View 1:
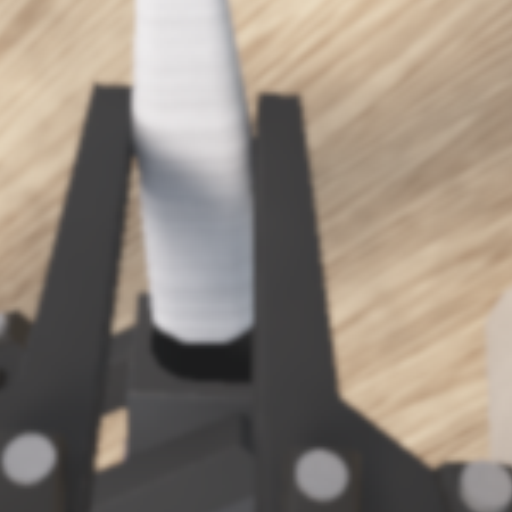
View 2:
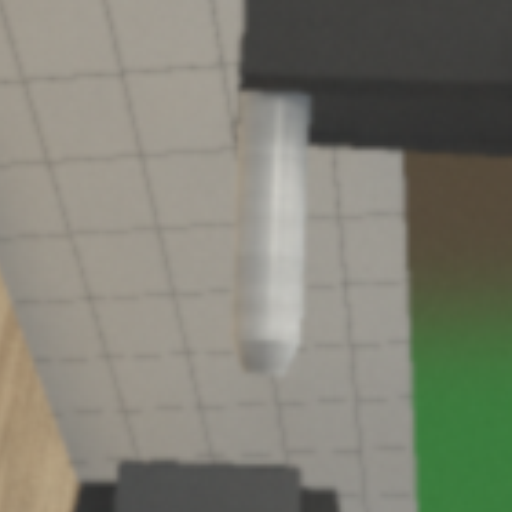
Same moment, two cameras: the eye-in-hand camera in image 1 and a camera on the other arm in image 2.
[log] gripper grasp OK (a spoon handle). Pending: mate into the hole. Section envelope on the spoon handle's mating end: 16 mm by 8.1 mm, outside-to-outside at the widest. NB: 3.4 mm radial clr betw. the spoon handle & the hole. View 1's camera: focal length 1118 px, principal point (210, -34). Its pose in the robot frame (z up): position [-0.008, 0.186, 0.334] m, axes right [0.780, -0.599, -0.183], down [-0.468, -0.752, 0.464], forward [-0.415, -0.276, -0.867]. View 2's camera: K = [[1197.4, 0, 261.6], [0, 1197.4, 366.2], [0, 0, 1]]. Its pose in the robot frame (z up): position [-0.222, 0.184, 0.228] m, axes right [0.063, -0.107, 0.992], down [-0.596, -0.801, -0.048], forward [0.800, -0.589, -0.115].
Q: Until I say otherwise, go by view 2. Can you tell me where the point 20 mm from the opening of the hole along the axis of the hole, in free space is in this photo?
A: (215, 302)
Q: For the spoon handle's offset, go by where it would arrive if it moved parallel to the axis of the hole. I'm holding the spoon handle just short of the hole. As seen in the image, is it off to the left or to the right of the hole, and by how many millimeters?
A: To the right, 6 mm
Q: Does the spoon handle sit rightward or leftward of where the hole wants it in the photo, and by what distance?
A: Rightward, 6 mm
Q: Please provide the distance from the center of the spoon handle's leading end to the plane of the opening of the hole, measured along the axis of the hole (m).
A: 0.011 m
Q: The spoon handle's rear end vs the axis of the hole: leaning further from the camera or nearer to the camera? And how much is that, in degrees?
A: Nearer, 6 degrees
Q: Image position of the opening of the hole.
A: (209, 463)
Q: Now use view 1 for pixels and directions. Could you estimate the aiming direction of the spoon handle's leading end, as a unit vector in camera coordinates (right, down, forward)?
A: [0.05, 0.84, 0.54]
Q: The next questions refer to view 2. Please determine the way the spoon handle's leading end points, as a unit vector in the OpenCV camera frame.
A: [-0.04, 1.00, 0.02]
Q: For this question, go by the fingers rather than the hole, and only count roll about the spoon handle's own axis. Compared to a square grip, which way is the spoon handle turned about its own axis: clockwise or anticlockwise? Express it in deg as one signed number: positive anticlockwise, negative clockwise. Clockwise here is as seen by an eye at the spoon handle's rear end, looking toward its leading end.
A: 0
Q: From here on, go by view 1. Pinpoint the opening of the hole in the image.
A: (219, 343)
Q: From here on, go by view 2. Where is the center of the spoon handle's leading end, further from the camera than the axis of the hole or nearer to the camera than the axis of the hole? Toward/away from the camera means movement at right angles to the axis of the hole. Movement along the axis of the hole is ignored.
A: Nearer
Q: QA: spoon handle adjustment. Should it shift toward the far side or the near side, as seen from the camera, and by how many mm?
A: Far side, 2 mm
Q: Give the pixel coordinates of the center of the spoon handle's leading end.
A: (263, 373)
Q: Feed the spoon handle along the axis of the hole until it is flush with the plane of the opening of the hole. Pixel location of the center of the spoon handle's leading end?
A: (260, 465)
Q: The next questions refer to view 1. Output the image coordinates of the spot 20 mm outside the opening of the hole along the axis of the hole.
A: (226, 258)
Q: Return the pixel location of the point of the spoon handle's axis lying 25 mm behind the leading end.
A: (198, 210)
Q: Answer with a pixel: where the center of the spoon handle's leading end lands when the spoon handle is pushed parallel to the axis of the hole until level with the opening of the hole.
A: (203, 374)
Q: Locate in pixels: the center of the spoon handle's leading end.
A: (207, 328)
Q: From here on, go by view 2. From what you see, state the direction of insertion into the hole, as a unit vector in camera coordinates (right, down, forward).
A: [-0.03, 1.00, -0.08]
